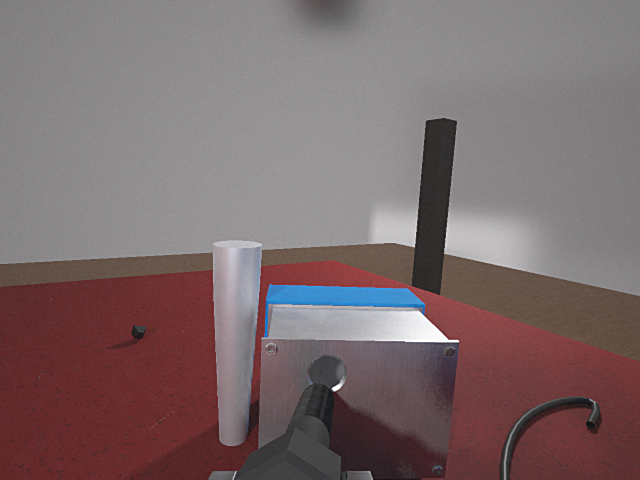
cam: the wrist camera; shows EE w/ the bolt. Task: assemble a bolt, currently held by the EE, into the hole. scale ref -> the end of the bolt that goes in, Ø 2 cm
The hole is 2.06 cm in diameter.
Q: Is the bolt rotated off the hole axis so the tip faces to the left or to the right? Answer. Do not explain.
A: Right
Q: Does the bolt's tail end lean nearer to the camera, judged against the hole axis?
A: Yes
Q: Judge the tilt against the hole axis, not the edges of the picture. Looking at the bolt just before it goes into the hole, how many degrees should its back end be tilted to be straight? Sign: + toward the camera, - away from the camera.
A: -16°
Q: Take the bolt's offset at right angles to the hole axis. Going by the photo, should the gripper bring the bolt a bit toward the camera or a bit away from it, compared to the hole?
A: A bit toward the camera, 13 mm.
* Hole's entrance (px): (327, 373)
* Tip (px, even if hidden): (317, 400)
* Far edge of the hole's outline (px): (329, 390)
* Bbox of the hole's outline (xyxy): [309, 357, 344, 390]
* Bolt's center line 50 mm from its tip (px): (307, 436)
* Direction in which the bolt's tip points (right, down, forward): [0.07, 0.11, 0.99]
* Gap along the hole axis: 4 mm
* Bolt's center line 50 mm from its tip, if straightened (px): (325, 464)
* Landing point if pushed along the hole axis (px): (317, 396)
